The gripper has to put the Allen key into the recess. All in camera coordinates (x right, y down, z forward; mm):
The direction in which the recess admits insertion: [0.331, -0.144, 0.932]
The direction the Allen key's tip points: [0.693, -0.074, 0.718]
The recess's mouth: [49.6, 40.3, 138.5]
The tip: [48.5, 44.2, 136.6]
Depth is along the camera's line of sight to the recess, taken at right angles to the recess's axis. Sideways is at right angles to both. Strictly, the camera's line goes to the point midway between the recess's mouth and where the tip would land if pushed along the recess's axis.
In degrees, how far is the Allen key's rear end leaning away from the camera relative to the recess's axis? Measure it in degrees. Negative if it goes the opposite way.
-4

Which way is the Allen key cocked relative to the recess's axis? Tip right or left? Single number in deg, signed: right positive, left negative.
24

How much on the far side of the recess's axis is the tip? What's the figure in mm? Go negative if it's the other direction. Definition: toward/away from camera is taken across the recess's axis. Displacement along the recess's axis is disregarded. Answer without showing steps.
3.5
